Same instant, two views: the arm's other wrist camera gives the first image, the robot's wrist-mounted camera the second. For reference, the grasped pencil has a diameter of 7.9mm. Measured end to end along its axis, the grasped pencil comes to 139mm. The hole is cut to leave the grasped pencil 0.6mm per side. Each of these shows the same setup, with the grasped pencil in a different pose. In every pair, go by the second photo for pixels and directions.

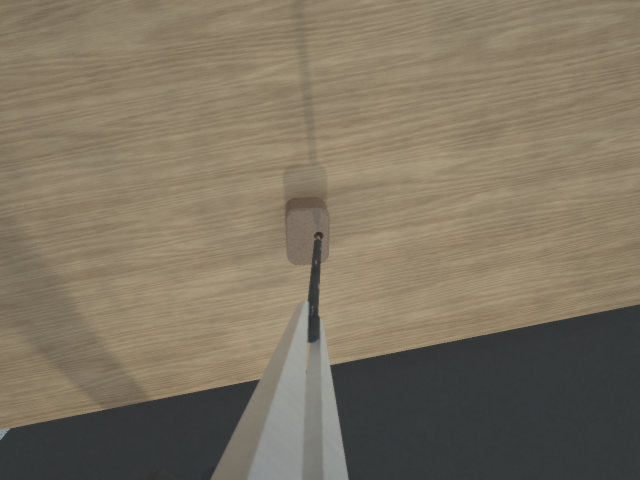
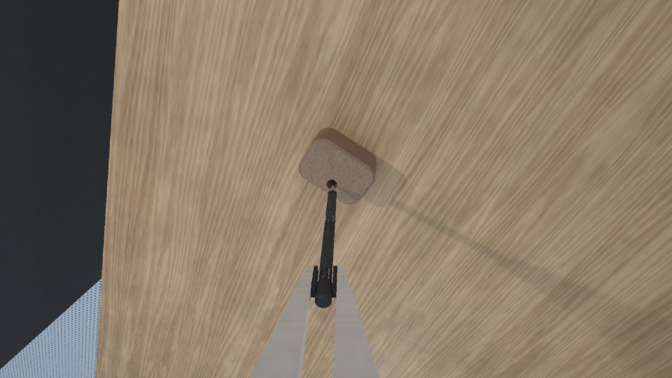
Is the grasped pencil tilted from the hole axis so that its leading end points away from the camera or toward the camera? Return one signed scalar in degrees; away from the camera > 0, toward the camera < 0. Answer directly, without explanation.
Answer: 6
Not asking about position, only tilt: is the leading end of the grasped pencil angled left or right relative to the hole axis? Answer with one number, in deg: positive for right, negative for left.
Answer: -5
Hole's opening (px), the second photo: (331, 184)
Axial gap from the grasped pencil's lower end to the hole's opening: 2.0 mm

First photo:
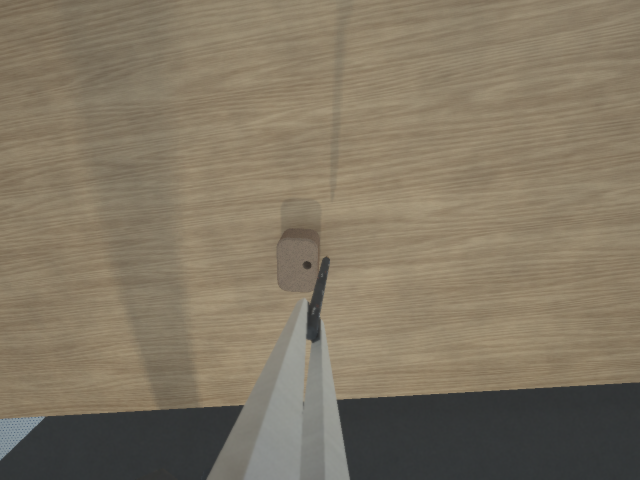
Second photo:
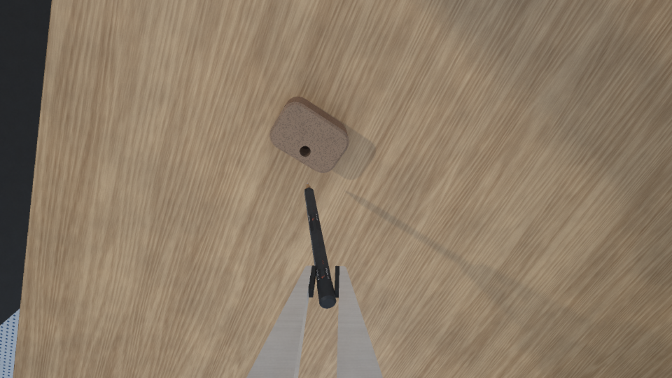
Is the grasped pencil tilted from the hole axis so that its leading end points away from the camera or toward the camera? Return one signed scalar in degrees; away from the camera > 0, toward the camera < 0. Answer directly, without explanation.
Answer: -1
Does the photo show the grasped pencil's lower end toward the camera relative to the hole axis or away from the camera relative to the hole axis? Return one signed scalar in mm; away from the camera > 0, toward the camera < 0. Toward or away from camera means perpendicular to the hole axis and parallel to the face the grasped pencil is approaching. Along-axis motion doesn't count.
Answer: 25.1
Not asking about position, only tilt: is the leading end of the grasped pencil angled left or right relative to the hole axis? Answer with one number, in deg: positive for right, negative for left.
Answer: -6
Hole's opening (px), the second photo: (305, 151)
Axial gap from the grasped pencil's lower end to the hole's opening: 7.1 mm

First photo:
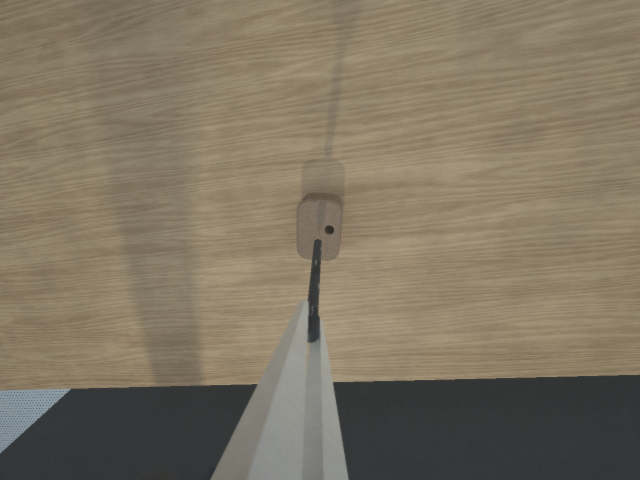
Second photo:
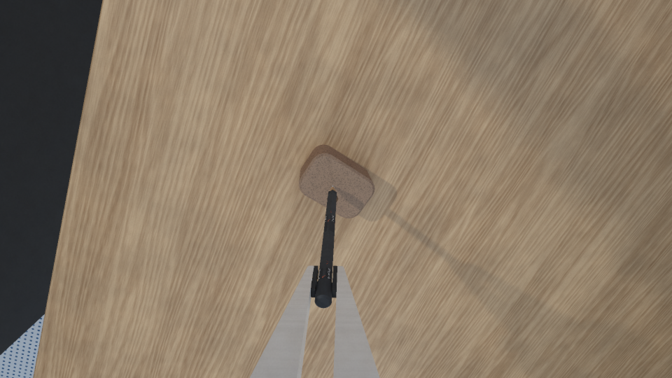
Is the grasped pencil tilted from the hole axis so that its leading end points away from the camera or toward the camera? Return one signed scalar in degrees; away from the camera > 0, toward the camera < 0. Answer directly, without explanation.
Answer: -2
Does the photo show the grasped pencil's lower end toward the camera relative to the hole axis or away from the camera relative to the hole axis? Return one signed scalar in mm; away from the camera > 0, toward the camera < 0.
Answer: -11.7
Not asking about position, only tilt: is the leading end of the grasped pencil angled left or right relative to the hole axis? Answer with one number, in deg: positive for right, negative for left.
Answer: 5
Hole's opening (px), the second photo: (332, 198)
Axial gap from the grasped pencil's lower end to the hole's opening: 0.2 mm

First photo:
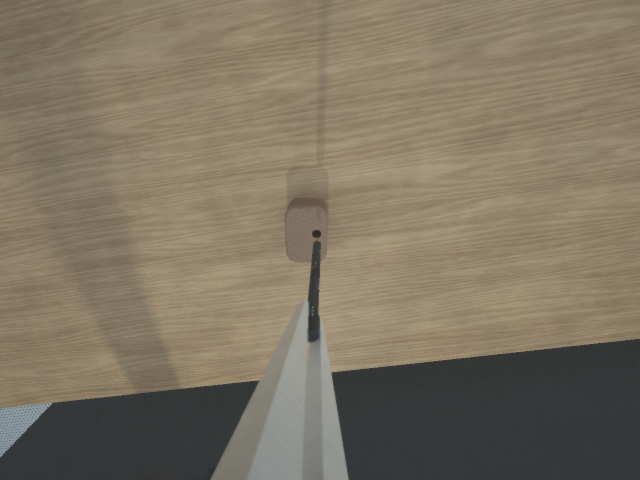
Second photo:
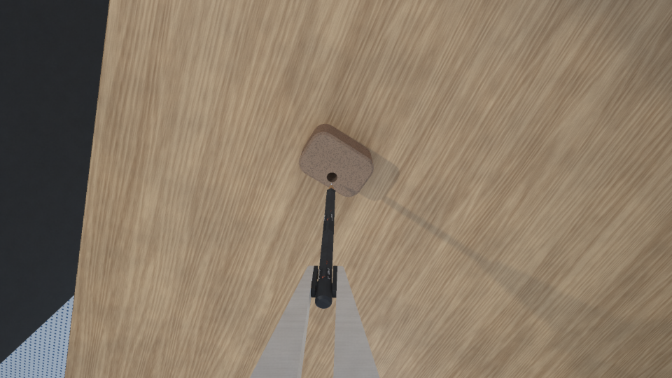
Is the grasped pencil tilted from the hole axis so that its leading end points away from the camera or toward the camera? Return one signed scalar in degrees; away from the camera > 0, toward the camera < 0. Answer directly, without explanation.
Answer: 0
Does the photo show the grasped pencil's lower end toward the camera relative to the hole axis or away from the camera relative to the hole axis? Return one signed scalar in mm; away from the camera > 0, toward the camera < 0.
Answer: 1.6
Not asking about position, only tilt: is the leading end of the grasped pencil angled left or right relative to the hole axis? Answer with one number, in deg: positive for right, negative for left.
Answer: 0
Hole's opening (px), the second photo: (332, 177)
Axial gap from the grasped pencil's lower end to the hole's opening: 11.4 mm

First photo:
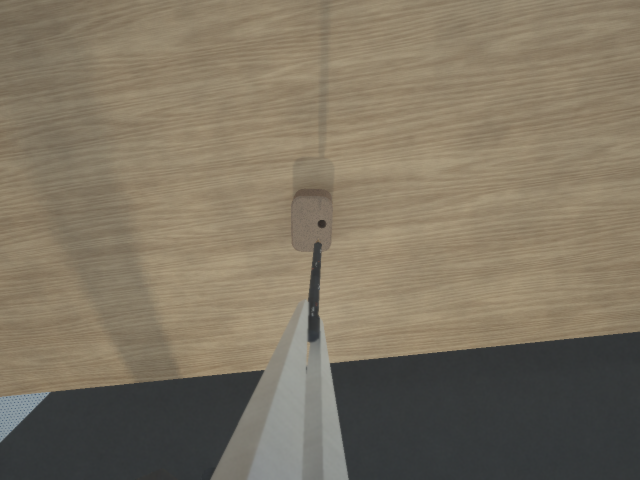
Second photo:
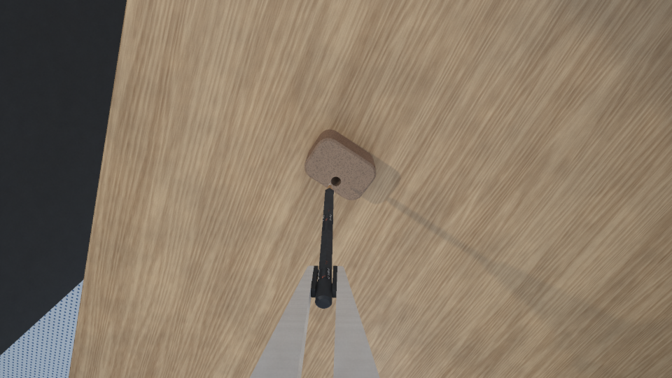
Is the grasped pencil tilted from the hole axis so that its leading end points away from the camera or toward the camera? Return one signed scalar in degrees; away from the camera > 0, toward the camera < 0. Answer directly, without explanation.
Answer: 0
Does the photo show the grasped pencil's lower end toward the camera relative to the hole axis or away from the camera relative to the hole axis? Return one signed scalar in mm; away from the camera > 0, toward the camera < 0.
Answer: -6.2
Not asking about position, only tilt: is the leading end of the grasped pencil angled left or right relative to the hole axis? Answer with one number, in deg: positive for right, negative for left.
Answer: -1
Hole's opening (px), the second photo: (335, 181)
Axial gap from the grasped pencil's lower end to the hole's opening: 21.5 mm

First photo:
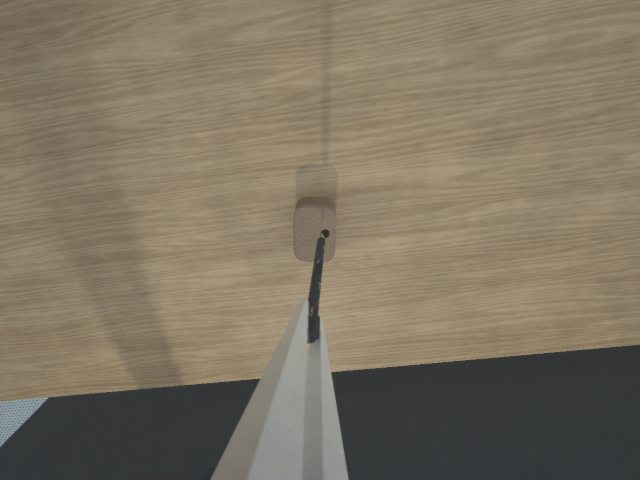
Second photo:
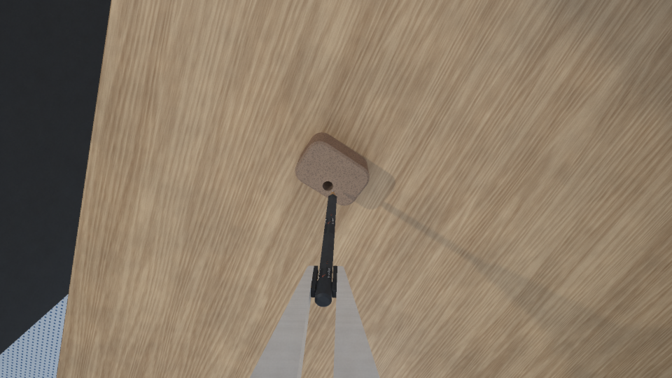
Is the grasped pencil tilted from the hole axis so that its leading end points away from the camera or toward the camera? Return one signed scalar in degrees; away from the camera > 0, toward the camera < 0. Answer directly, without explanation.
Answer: 2
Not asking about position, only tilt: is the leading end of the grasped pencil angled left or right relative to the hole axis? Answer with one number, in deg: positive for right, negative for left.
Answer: 0
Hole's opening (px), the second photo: (327, 186)
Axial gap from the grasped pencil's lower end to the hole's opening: 10.0 mm
